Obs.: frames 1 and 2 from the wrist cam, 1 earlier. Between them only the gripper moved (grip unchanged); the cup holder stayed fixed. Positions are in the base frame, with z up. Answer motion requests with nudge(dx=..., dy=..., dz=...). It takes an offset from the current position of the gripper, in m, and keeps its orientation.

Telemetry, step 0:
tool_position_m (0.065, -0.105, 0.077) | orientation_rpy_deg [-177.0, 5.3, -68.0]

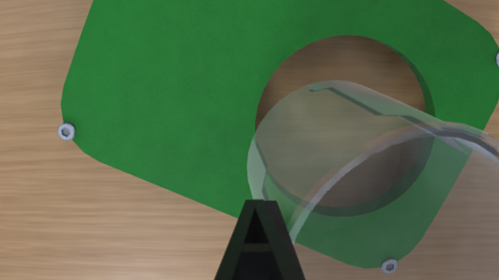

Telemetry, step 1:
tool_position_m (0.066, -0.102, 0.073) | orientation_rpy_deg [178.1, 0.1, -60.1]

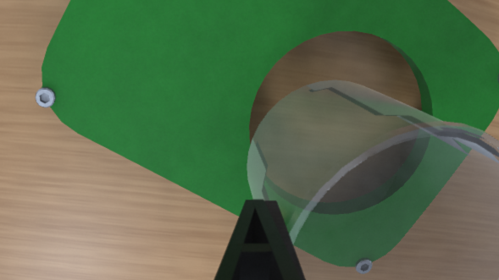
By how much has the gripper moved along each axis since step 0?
(0.001, 0.003, -0.004)
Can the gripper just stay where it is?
nudge(dx=0.000, dy=0.000, dz=0.000)
